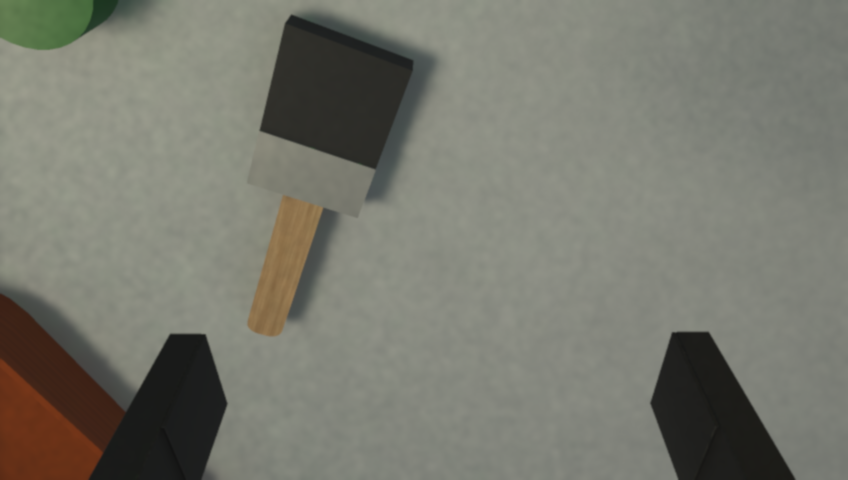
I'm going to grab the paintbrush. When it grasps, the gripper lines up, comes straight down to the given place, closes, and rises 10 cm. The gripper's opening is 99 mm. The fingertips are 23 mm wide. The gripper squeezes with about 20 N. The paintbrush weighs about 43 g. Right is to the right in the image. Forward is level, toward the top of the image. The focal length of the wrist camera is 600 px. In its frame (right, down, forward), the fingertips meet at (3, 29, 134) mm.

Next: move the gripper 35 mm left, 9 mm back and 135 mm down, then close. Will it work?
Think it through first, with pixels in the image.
Open fingertips: (231, 139) and (469, 136)
Their height above the table: 7 mm
Way in: clear.
The fingers overlap it by 6 mm from their tips.
Width at the pads: 64 mm
Once gripped, the pads press on it about 10° from head-on.
Weight: about 43 g
Center of mass: (309, 180), 21 mm horizontally from the middle of where it's gripped
The pads can hold that.
Answer: Yes.
